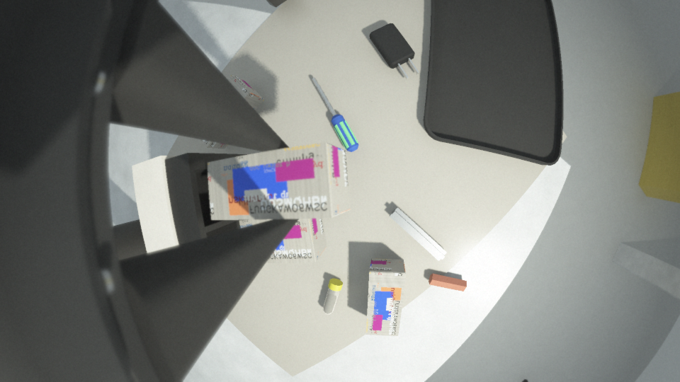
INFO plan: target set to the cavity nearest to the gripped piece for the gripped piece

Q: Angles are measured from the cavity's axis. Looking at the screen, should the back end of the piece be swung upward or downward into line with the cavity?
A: upward

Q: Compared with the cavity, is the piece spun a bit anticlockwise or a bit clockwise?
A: clockwise

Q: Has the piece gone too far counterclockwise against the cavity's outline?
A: No

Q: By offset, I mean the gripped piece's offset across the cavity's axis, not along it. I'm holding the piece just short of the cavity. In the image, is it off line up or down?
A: up

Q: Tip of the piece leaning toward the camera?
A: No

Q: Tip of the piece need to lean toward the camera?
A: Yes
